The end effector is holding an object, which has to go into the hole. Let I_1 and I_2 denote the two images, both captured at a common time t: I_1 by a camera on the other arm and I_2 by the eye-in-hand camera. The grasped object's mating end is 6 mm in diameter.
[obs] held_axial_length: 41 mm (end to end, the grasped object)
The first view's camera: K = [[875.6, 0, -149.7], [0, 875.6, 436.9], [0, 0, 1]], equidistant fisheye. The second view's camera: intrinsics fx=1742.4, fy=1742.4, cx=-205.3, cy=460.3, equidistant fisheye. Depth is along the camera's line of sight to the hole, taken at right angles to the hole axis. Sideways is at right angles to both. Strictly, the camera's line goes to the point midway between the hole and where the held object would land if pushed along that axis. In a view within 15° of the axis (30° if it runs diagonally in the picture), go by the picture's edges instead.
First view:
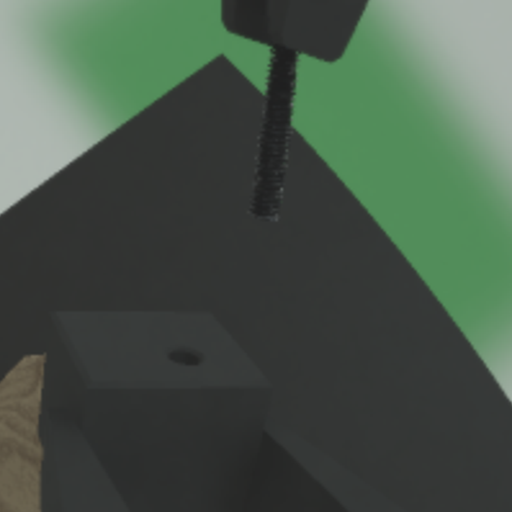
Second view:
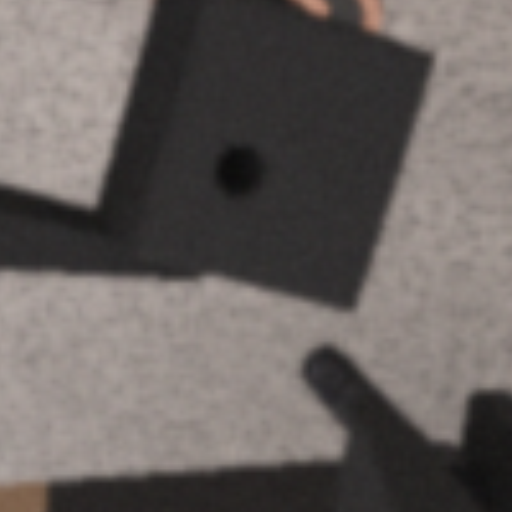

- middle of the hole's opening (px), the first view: x=184, y=355
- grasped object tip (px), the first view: x=263, y=216
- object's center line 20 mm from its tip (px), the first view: x=278, y=110
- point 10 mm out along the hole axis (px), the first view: x=192, y=304
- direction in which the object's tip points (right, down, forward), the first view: [0.02, 0.85, 0.52]
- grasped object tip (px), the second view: x=324, y=367
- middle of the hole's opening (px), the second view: x=241, y=171
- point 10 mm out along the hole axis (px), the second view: x=262, y=188
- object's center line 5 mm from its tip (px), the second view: x=336, y=381
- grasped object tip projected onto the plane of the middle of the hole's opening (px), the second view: x=271, y=309
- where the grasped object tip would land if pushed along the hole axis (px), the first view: x=242, y=334
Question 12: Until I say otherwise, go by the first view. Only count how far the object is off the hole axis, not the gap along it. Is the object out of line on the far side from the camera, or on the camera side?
On the far side from the camera, 15 mm.
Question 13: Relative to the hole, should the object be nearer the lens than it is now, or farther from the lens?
Nearer
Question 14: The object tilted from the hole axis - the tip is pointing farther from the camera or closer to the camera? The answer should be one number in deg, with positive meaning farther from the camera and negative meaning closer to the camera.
0.0
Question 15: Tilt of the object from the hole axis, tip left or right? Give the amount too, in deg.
0.0 deg
